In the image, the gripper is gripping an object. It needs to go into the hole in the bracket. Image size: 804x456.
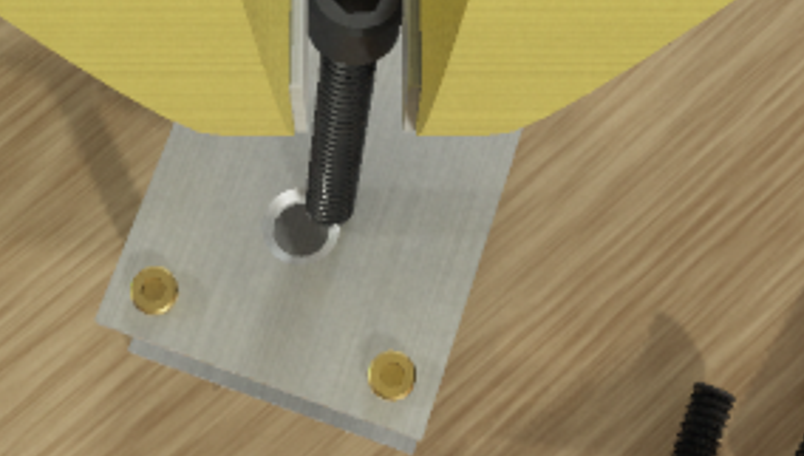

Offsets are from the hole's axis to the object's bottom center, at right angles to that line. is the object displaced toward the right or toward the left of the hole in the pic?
toward the right

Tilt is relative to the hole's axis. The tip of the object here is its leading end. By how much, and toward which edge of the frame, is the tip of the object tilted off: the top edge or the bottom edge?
14.4° toward the bottom edge

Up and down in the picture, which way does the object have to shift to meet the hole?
Down

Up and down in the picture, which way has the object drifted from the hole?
Up

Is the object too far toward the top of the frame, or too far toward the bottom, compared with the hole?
Too far toward the top

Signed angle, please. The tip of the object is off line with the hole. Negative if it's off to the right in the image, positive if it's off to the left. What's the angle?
4.2°

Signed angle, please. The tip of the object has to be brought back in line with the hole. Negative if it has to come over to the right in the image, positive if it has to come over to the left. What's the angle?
-4.2°

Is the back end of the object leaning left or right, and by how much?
Right, 4.2°
